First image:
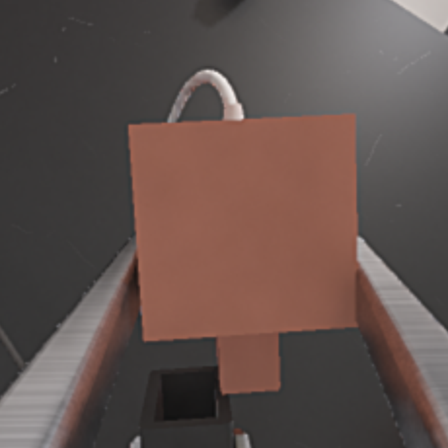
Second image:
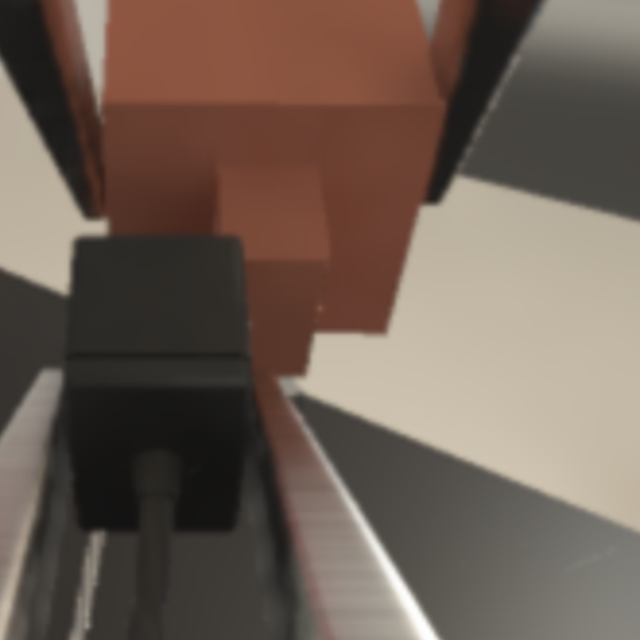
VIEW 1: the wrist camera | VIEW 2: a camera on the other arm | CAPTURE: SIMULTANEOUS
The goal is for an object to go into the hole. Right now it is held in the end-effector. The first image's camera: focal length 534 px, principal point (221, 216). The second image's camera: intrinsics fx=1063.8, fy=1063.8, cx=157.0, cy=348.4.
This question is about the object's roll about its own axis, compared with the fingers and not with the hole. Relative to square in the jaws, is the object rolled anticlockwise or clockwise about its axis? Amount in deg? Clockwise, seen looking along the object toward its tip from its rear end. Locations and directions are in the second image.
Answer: 5 degrees anticlockwise

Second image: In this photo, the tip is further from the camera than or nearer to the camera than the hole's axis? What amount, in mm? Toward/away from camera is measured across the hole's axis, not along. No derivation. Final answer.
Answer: 6 mm further

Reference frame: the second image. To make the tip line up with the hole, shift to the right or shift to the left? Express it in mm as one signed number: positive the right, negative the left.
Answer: -18

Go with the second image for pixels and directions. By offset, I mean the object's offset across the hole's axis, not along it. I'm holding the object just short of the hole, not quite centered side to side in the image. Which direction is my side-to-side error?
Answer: Rightward.

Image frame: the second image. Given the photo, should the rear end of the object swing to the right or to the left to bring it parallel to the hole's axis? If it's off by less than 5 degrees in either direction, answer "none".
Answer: none

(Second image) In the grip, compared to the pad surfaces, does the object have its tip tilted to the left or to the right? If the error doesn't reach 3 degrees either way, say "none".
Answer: none
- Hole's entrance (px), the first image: (186, 393)
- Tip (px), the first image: (245, 371)
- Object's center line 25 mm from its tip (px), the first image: (241, 294)
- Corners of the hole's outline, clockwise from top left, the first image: (160, 374), (214, 370), (218, 417), (153, 422)
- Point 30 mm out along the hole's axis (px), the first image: (180, 298)
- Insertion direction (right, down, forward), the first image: [0.05, 0.99, 0.12]
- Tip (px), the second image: (268, 322)
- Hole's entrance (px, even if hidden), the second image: (157, 323)
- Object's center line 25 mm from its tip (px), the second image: (259, 220)
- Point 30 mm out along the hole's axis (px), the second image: (157, 200)
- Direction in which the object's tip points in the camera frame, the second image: [0.00, 0.76, -0.65]
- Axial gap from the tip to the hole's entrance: 4 mm
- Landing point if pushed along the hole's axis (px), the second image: (270, 340)
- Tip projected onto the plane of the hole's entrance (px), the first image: (246, 383)

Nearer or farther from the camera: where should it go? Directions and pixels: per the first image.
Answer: nearer

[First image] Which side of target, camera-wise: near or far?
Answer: Far.
